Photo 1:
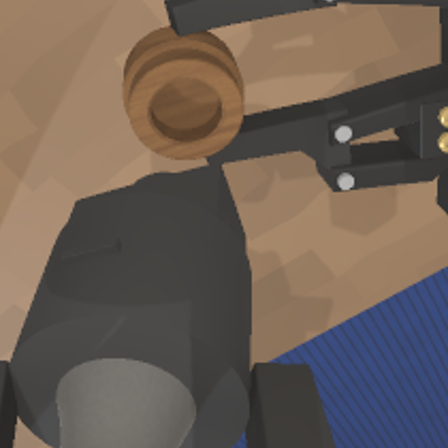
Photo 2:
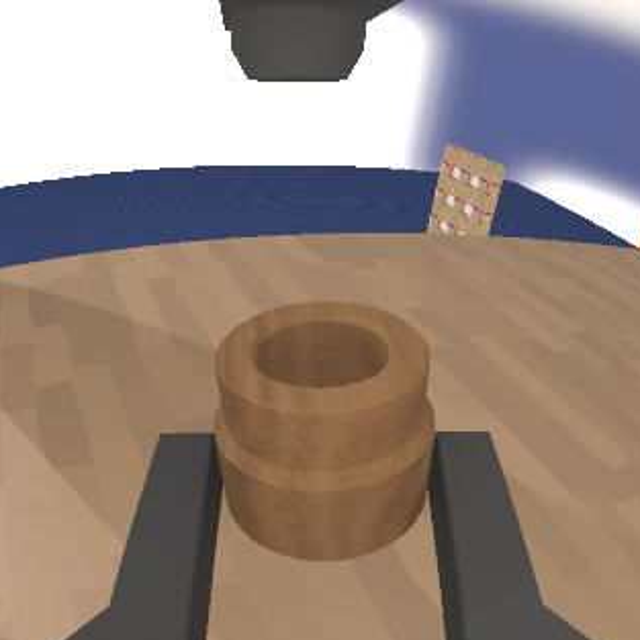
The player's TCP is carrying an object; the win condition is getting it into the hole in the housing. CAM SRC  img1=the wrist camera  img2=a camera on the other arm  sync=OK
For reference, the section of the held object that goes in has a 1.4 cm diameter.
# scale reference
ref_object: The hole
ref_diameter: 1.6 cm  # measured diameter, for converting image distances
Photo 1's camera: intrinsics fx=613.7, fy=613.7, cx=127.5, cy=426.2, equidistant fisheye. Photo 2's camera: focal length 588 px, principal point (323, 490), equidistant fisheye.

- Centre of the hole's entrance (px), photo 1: (186, 112)
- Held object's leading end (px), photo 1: (165, 195)
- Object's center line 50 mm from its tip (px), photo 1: (125, 405)
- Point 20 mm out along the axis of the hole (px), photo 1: (193, 154)
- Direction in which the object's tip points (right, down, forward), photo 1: [0.15, -0.80, 0.59]
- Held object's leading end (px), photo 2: (297, 79)
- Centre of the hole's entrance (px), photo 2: (321, 346)
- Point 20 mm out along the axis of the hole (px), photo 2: (316, 183)
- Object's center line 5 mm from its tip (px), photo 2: (298, 36)
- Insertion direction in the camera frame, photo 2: [0.03, 0.71, 0.70]
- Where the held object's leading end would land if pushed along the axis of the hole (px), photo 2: (307, 322)
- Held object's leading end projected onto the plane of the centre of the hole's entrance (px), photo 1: (160, 124)

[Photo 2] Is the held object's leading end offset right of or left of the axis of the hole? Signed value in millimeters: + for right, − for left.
-2

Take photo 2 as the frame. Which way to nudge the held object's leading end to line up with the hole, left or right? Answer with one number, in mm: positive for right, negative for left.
2

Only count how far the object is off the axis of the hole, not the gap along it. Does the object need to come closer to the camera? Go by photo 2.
Yes.

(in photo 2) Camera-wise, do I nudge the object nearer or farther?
nearer

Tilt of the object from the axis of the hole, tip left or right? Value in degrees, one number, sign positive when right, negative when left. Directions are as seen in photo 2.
-3

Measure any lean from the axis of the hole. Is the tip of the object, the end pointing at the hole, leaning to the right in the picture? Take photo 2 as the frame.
No

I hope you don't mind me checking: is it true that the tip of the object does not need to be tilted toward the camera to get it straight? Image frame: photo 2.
Yes

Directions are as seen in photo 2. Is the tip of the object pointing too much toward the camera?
Yes

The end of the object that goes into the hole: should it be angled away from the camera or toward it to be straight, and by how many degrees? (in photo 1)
Toward the camera, 2°

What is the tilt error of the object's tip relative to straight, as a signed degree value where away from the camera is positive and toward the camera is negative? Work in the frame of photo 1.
+2°
